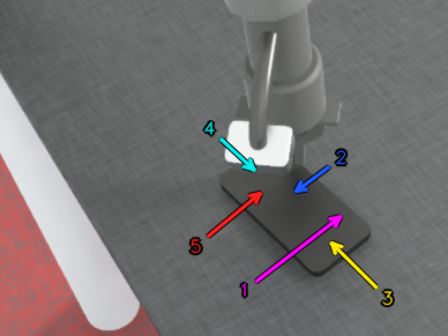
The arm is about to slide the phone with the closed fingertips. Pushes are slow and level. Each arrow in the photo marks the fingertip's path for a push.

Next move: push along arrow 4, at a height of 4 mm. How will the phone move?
It slides along with almost no turn.
